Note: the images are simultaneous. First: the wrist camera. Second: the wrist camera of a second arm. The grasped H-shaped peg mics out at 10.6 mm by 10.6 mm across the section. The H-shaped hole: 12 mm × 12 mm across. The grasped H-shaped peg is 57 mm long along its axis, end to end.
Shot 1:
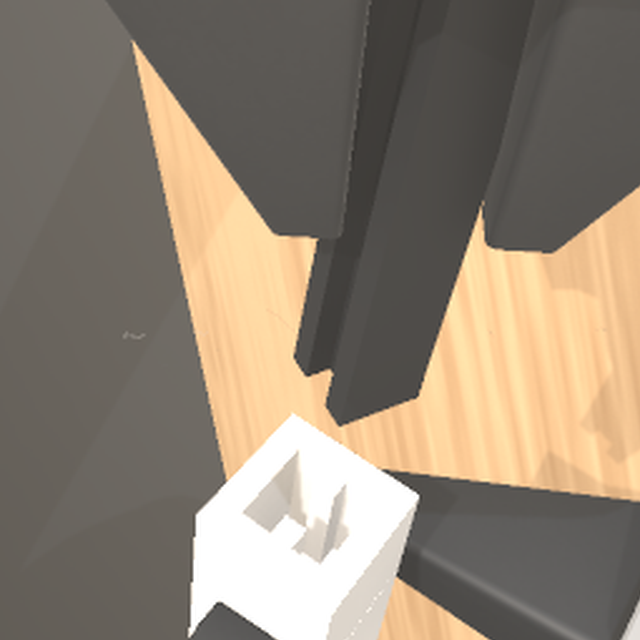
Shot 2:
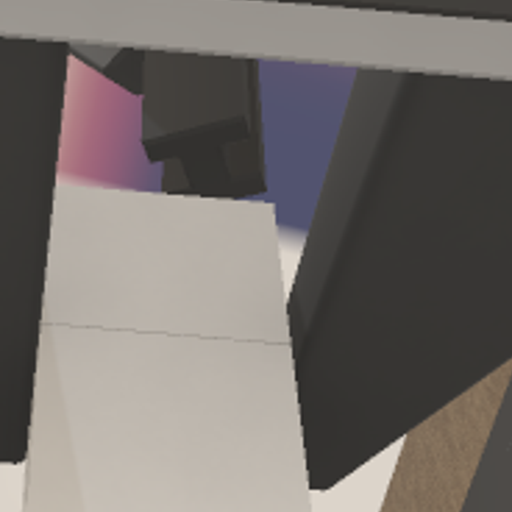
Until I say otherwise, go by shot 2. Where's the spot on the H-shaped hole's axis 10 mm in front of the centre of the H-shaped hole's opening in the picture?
[144, 201]
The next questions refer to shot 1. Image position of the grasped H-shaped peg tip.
[354, 380]
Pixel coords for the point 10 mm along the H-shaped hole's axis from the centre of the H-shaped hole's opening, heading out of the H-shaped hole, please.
[319, 453]
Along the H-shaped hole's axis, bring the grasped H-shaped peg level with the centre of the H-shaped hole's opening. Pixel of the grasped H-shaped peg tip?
[337, 465]
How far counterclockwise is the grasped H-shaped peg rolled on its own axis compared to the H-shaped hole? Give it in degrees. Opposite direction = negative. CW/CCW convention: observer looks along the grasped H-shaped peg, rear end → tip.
-25
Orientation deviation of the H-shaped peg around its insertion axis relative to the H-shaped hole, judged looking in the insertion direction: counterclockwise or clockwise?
clockwise
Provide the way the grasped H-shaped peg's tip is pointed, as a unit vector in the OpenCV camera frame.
[-0.14, 0.78, 0.61]
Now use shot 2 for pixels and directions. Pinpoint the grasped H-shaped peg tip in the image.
[205, 169]
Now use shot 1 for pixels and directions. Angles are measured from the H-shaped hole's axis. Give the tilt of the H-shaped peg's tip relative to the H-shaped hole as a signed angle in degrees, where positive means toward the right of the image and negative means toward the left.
-2°
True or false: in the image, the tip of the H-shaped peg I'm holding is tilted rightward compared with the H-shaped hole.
False
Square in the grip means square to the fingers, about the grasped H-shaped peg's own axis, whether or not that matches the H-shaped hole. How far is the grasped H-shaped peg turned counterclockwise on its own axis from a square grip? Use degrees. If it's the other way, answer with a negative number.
31
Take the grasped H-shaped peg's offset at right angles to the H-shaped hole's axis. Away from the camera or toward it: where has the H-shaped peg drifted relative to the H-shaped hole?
Away from it
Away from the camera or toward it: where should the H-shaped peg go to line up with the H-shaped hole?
Toward it
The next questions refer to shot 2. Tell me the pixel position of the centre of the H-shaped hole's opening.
[145, 271]
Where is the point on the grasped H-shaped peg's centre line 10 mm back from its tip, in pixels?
[204, 109]
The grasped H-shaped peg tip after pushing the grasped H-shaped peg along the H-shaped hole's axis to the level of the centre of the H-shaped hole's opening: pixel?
[212, 281]
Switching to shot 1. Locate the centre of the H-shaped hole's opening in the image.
[310, 503]
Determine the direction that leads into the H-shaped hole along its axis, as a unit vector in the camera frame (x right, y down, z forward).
[-0.10, 0.78, 0.61]
